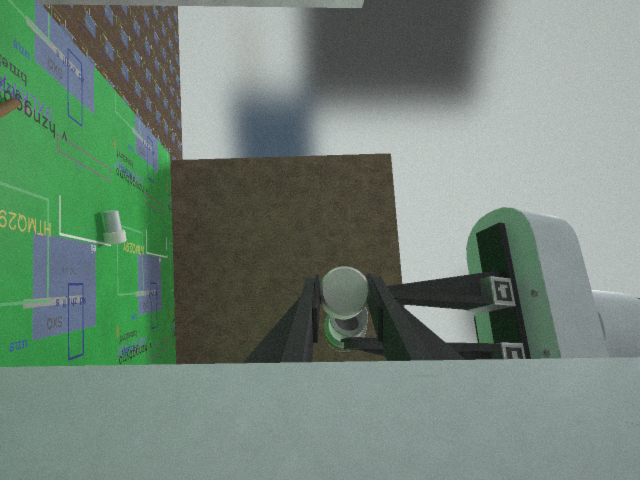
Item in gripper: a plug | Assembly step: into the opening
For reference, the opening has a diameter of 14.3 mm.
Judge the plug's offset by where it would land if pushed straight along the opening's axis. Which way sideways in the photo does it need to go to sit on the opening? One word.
right

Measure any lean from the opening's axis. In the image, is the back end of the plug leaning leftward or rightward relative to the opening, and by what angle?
Rightward, 4°

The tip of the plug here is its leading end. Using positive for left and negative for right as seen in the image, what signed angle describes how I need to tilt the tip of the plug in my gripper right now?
-4°

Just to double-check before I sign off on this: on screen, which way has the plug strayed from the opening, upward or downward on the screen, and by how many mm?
Upward, 2 mm

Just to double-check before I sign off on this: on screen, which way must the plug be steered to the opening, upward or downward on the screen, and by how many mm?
Downward, 2 mm
